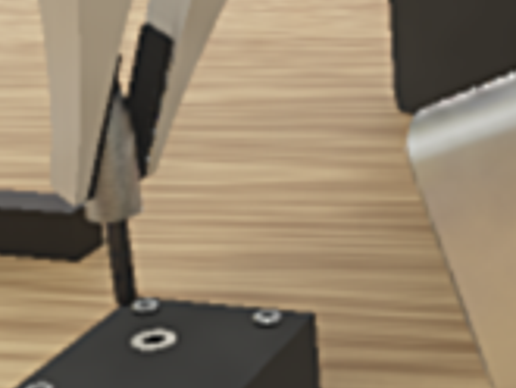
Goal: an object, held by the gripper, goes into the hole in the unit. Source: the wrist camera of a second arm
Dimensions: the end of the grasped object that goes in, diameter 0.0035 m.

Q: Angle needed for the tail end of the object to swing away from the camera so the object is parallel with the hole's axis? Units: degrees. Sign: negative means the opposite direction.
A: -2
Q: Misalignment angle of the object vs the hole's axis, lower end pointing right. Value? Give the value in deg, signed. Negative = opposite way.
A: 0
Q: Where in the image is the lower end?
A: [126, 303]
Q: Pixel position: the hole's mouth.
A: [153, 339]
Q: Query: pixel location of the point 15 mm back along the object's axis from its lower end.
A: [114, 206]
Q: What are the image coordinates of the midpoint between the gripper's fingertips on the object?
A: [103, 183]
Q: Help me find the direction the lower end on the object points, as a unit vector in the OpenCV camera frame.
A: [0.10, 0.95, 0.30]
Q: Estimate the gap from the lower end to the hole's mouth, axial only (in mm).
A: 5
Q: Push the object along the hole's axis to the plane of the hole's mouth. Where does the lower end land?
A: [130, 334]
